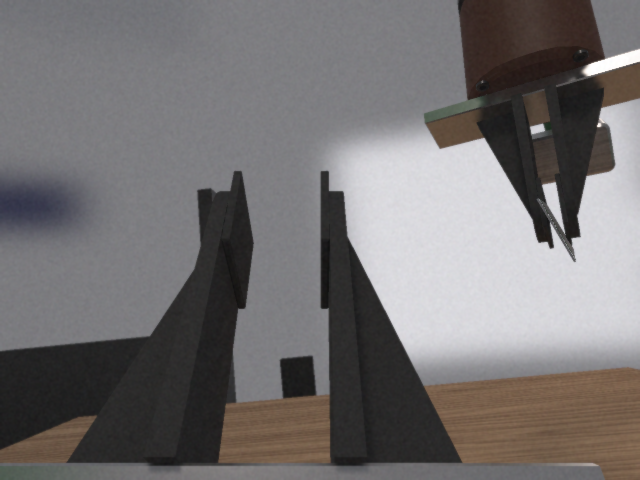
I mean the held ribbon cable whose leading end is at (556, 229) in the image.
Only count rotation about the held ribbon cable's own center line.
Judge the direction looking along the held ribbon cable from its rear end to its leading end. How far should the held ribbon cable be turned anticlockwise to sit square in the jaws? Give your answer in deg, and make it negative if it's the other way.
19
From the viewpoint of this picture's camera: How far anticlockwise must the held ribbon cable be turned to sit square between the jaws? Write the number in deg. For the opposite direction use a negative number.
-19
